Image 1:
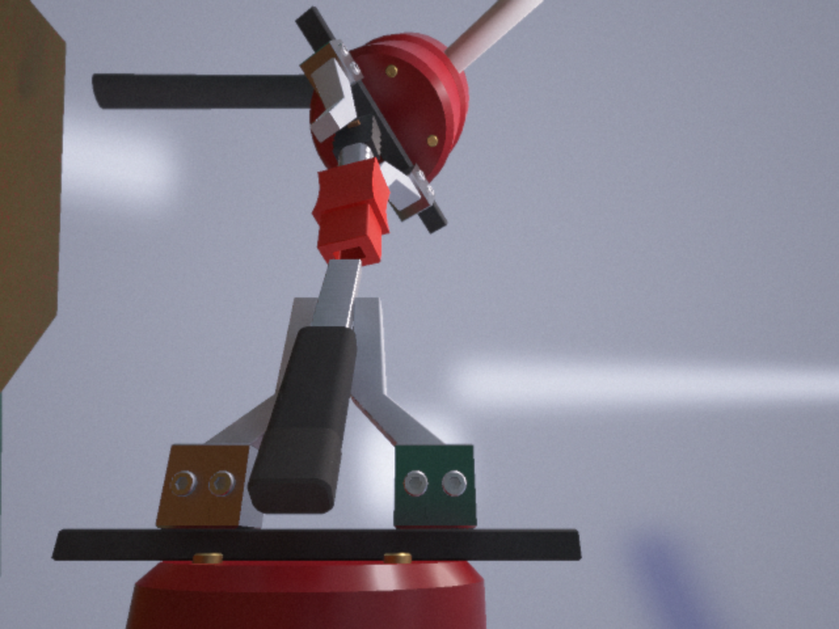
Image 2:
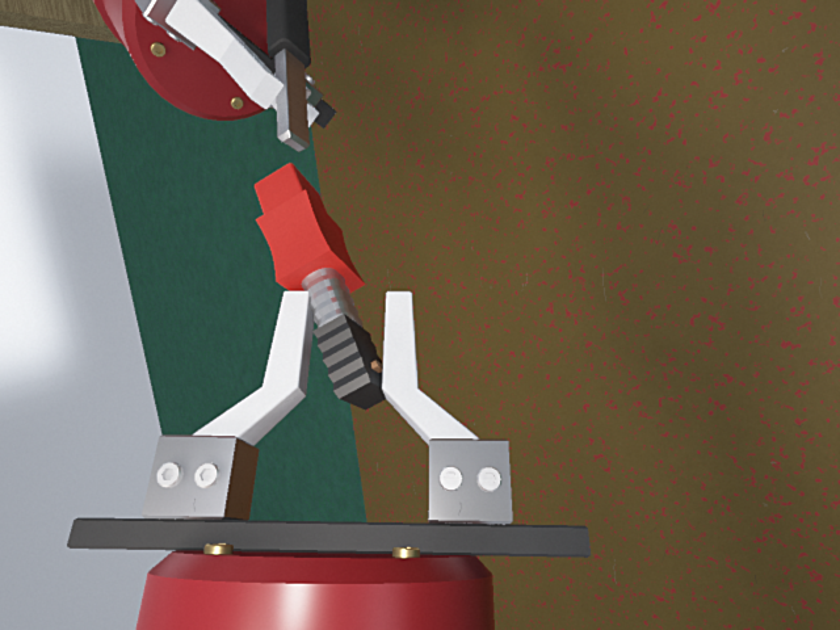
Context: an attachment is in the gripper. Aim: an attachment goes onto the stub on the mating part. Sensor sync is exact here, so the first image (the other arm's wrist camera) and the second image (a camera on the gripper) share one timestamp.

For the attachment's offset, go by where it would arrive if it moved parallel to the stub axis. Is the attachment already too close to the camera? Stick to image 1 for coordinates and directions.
No
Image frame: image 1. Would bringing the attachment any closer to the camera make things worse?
No
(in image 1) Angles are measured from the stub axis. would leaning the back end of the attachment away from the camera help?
yes
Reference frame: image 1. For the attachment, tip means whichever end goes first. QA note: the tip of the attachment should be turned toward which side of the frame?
Left
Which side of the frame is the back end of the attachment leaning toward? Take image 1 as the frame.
Left
